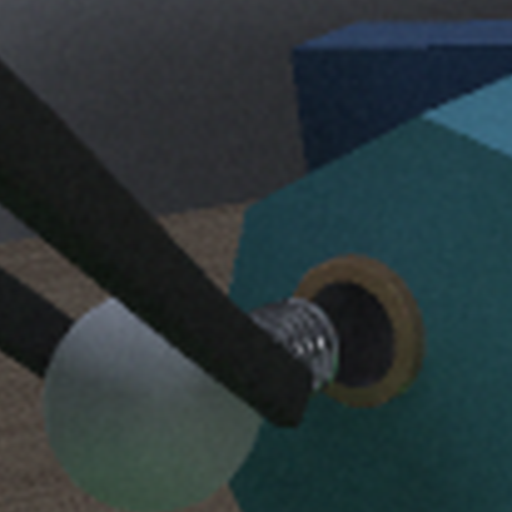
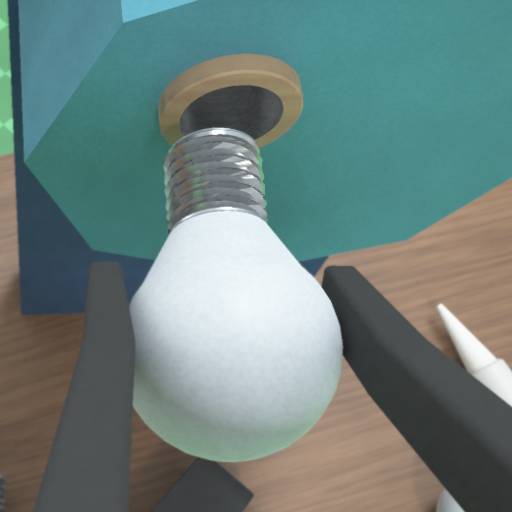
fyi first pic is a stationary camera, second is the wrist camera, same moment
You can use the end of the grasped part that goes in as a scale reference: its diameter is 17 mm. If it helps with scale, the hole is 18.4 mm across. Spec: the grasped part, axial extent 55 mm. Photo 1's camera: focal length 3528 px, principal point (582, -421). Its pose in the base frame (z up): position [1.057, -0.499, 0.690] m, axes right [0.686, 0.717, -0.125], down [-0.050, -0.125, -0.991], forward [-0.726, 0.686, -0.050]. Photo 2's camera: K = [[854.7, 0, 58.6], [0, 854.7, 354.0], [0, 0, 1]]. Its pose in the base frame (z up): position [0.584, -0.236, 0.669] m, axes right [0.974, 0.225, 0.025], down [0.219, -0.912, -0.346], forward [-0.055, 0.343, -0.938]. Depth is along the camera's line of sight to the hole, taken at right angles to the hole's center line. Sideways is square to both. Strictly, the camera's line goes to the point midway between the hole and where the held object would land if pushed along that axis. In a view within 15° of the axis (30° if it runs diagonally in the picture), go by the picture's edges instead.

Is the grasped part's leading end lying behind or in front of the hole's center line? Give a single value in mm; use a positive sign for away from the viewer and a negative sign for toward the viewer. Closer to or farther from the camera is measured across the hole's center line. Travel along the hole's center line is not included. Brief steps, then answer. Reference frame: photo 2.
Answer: Photo 2: leading end at (211, 156), hole at (230, 118)
Photo 1: leading end at (302, 347), hole at (350, 334)
Let g be the gap along the axis, d the offset away from photo 2's camera, and s the offset to the right in photo 2
s ≈ -4.1 mm
In photo 2 it looks 5.7 mm out along the axis: 0.83 g + 0.56 d + 0.01 s = 5.7
In photo 1 it looks -1.8 mm across the axis (down is positive): 0.99 d + 0.13 s = -1.8
Solving: g = 7.8 mm, d = -1.3 mm
Final answer: -1.3
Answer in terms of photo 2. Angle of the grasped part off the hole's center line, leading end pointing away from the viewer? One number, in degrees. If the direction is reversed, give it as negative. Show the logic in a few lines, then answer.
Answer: Leading end at (211, 156)
50 mm back along its center line: (234, 426)
If it were straight, that would be at (246, 433)
The difference has a component of 6.4 px toward the viewer
At about 1.63 px/mm, that's 6.4 / 1.63 = 3.9 mm
Its tail end leans asin(3.9 / 50) = 4° that way, so its leading end points away from the viewer
Final answer: 4
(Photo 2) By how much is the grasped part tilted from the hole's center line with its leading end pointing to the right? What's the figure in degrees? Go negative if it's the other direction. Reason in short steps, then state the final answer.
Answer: Leading end at (211, 156)
50 mm back along its center line: (234, 426)
If it were straight, that would be at (246, 433)
The difference has a component of 10.8 px to the left
At about 6.67 px/mm, that's 10.8 / 6.67 = 1.6 mm
Its tail end leans asin(1.6 / 50) = 2° that way, so its leading end points to the right
Final answer: 2
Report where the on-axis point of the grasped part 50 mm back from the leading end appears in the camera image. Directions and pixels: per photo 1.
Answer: (99, 419)
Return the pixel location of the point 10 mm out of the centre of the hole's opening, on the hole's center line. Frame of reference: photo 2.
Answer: (237, 166)
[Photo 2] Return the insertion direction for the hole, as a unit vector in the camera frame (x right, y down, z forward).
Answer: [-0.05, -0.94, 0.35]
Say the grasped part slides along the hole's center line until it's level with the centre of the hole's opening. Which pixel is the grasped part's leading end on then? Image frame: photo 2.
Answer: (206, 118)
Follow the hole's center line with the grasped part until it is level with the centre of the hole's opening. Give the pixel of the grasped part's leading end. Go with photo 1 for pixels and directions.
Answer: (328, 333)
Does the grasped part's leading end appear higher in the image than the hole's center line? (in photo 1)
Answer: Yes
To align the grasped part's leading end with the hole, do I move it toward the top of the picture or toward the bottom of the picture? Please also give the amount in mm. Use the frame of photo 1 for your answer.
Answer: Down, 1.8 mm
